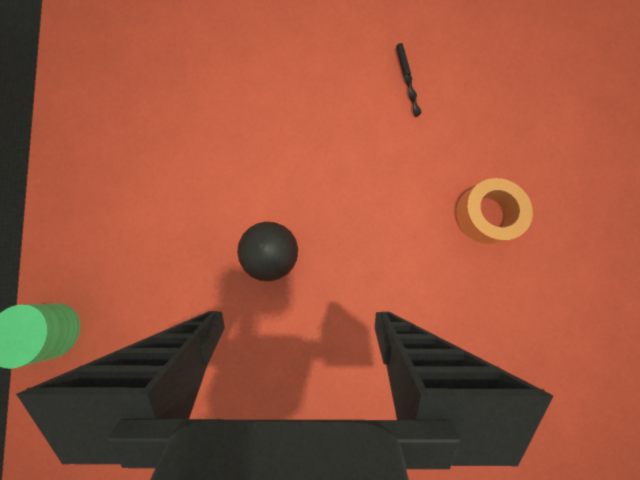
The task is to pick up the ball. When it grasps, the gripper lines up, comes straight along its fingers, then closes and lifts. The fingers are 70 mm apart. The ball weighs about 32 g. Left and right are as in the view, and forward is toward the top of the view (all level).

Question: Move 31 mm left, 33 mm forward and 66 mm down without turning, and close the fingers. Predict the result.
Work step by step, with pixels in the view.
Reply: Open fingertips: [215, 264] and [312, 264]
Their height above the table: 36 mm
Way in: clear.
The fingers overlap it by 6 mm from their tips.
They meet a corner or a slope.
That's too steep for friction to hold.
Answer: It slips out of the fingers as they lift.
